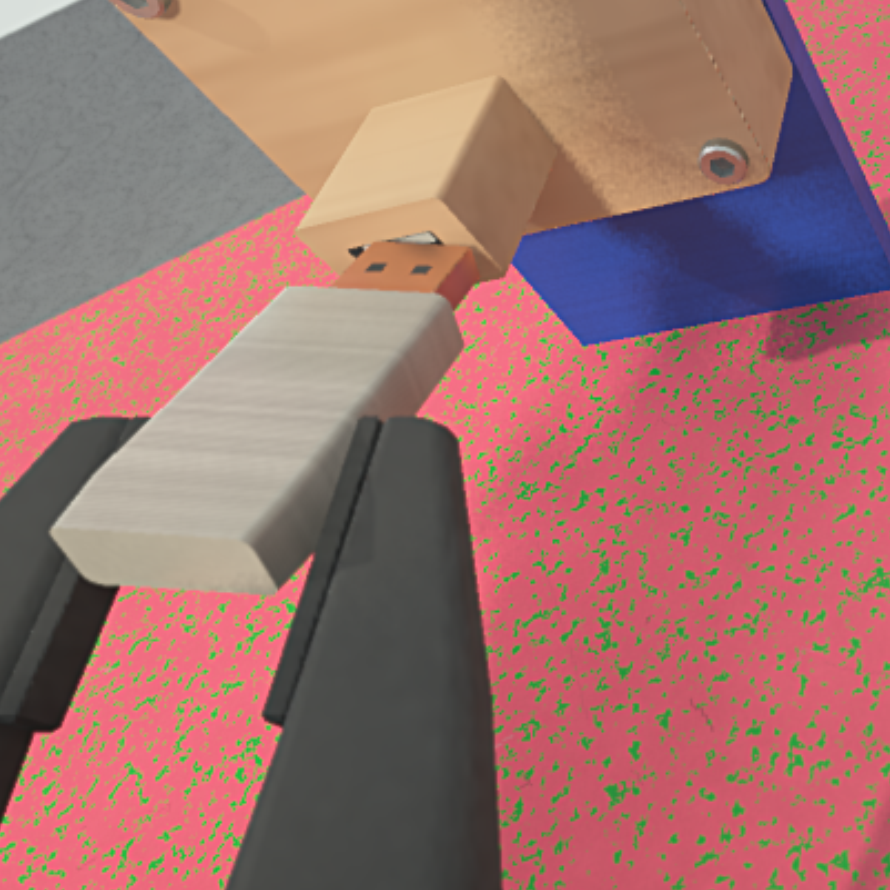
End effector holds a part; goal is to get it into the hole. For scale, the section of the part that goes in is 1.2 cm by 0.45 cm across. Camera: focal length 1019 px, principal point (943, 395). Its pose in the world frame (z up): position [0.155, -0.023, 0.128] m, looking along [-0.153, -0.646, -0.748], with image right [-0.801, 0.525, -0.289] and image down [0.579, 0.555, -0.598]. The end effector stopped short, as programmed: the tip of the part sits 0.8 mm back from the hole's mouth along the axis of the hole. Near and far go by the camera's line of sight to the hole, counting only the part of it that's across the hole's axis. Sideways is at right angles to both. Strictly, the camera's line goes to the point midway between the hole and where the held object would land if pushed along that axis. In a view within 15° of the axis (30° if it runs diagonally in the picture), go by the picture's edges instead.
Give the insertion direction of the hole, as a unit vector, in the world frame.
[-0.58, -0.81, 0.00]

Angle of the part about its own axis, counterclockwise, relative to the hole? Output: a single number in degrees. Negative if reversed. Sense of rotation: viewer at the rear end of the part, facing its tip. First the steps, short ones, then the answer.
Across its tip, its midline runs from (422, 242) to (433, 274)
Matched to the hole, that would run from (416, 243) to (438, 274)
So it's rolled about 17° clockwise
So: -17

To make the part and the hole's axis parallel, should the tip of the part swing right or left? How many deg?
9° left

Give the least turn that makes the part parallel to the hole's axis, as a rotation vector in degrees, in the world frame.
[-10, 7, -2]

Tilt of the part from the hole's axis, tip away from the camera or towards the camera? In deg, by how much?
9° away

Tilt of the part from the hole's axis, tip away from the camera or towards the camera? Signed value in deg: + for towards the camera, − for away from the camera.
-9

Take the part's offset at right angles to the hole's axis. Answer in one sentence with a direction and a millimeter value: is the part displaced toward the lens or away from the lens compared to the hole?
It is displaced 2.2 mm toward the lens.

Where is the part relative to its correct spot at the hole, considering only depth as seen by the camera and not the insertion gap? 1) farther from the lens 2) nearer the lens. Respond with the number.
2

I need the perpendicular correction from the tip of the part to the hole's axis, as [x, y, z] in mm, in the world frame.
[2.7, -2.0, 0.9]

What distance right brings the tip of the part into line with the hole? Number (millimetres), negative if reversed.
-2.7

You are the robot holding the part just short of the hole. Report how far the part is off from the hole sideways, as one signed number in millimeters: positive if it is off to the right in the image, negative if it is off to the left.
+2.7 mm
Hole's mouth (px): (402, 254)
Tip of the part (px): (427, 258)
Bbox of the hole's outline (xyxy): [345, 230, 458, 277]
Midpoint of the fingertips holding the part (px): (269, 426)
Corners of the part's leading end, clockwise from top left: (372, 240), (471, 245), (481, 277), (385, 272)
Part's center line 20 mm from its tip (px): (339, 360)
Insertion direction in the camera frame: [0.04, -0.79, 0.61]
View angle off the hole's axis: 52°
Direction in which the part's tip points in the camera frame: [0.07, -0.64, 0.77]
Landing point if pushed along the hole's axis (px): (430, 254)
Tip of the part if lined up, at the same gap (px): (399, 258)
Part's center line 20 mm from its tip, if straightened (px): (362, 390)
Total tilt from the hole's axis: 13°
